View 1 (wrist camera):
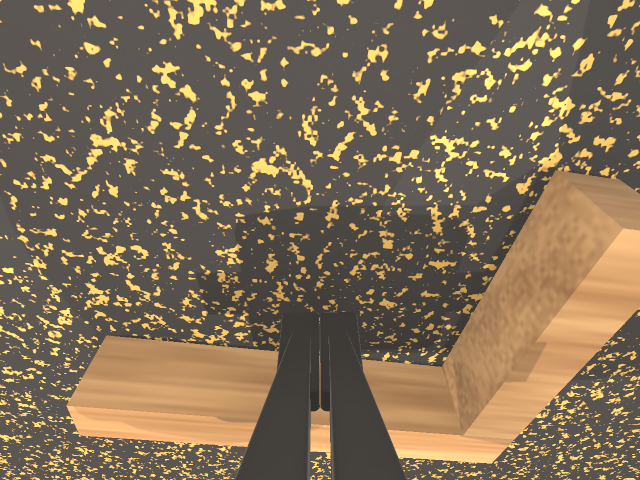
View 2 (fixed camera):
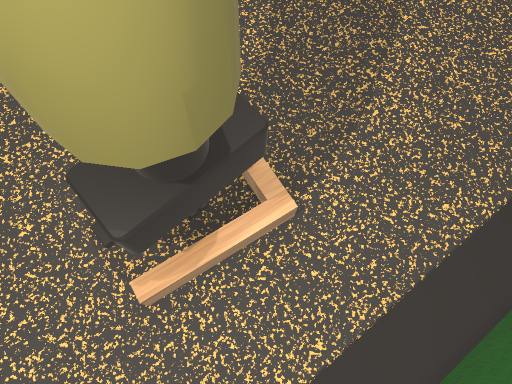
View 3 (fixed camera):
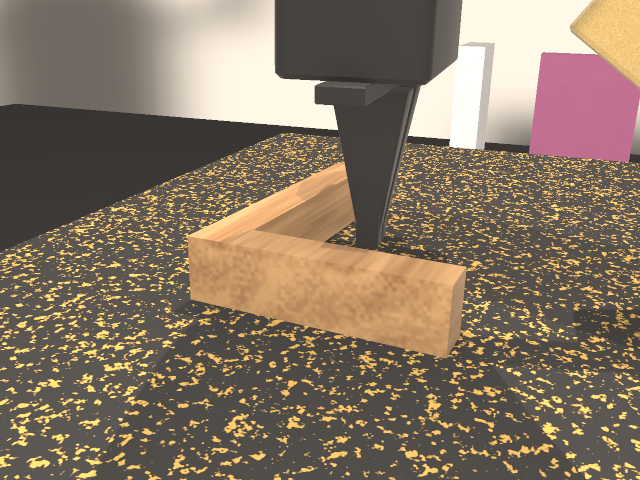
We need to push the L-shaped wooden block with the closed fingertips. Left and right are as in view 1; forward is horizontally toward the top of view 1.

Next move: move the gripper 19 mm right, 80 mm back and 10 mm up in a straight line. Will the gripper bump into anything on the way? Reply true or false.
true
